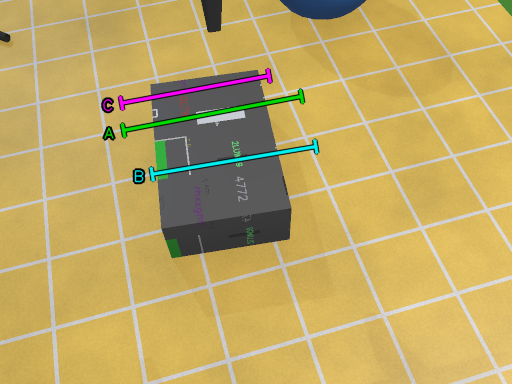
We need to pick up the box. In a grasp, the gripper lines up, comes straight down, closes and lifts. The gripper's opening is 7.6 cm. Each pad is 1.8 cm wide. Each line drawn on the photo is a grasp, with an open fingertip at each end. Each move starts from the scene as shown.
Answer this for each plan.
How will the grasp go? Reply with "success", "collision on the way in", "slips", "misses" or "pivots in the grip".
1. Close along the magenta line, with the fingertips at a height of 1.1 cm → slips
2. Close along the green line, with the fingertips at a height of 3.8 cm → misses
